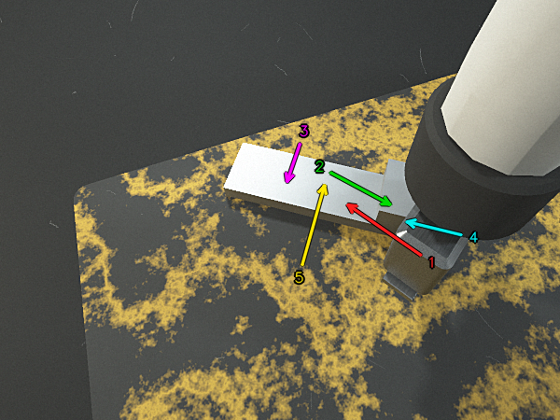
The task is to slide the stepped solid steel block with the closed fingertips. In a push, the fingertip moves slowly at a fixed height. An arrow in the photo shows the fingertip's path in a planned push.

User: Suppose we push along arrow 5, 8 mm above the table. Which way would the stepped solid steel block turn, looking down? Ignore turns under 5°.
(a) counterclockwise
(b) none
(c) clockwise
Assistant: c
